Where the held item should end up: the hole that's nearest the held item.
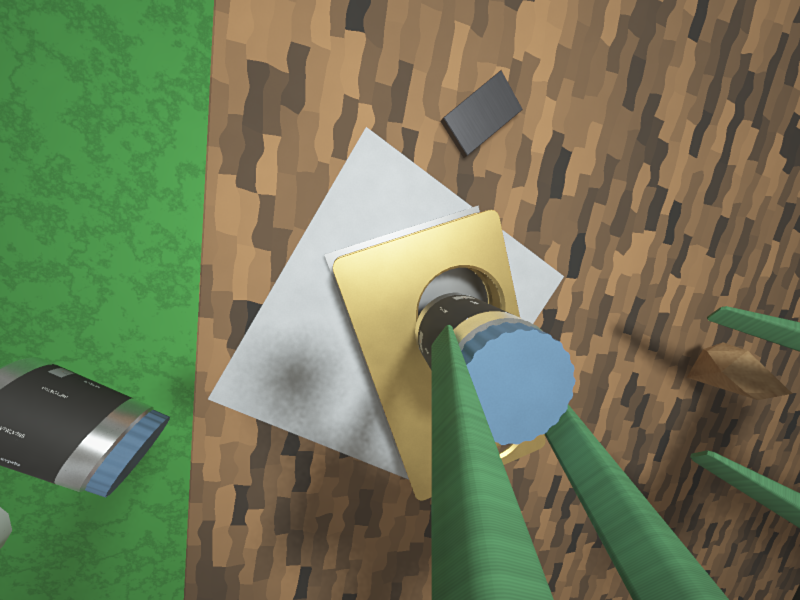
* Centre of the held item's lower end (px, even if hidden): (452, 330)
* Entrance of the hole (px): (462, 312)
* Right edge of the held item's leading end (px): (486, 328)
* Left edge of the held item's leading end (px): (417, 331)
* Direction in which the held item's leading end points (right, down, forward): [-0.14, -0.18, 0.97]
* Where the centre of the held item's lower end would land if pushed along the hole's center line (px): (451, 329)
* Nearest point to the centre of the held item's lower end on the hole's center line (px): (462, 313)
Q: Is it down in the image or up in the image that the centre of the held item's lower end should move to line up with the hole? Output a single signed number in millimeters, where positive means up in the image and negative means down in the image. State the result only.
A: 12.7
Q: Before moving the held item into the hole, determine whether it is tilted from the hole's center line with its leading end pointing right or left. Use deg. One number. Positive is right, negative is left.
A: 3
